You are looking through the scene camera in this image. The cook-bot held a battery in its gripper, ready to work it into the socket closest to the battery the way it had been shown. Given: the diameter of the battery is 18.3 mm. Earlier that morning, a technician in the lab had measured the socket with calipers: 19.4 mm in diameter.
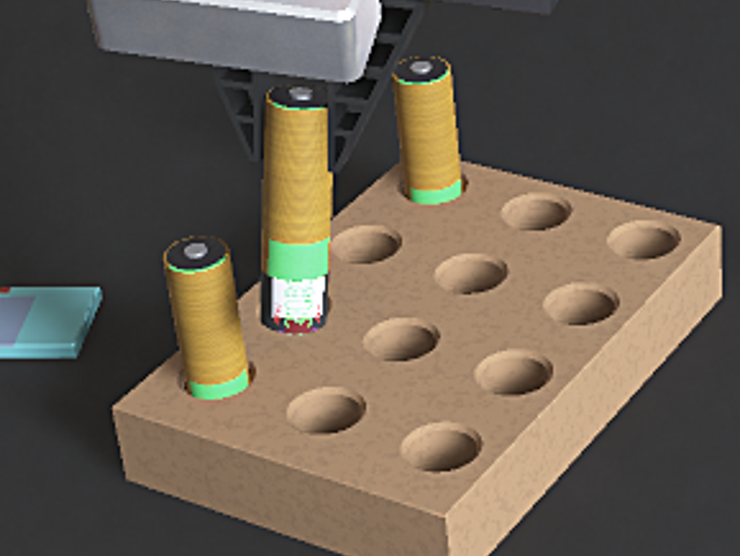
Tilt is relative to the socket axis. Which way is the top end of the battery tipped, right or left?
It's tipped right.

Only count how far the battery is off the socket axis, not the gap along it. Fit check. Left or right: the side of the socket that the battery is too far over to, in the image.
Left

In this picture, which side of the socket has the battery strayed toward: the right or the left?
It has strayed toward the left.

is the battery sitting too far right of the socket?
no

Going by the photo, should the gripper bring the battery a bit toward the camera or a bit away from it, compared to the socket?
A bit toward the camera, 2.4 mm.

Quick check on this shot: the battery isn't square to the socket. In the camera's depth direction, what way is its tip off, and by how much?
Toward the camera, 7°

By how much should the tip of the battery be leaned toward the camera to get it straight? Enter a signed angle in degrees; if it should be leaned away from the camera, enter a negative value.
-7°

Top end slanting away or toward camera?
away
